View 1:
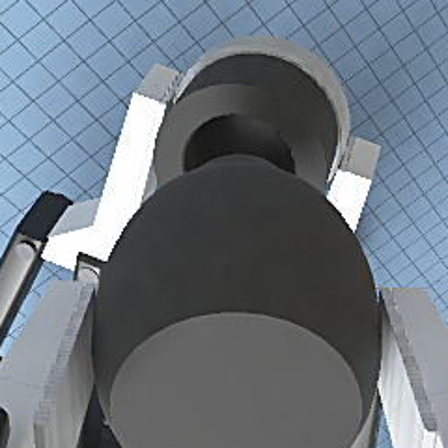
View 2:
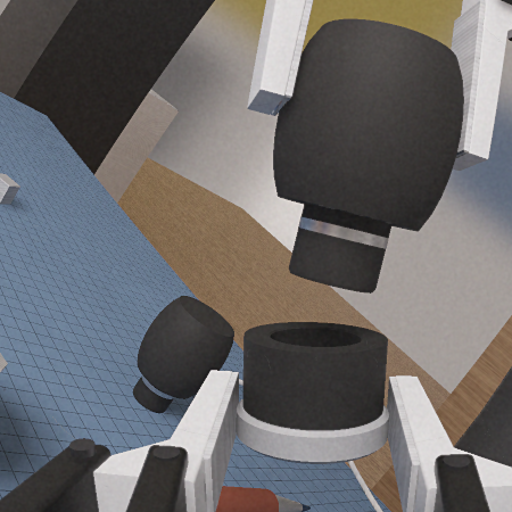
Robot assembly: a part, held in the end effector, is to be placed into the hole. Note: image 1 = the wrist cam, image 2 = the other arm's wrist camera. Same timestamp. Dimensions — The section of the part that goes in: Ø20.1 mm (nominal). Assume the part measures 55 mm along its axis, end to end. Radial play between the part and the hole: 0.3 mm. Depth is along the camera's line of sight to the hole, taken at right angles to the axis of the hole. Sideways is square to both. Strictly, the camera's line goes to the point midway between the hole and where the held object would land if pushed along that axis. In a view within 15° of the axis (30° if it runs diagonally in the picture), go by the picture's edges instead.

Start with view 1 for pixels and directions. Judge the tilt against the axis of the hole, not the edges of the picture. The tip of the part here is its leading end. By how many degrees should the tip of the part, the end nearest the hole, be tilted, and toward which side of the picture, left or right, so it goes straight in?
11° to the right

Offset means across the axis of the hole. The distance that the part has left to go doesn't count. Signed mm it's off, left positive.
-2.9 mm

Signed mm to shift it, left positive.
2.9 mm
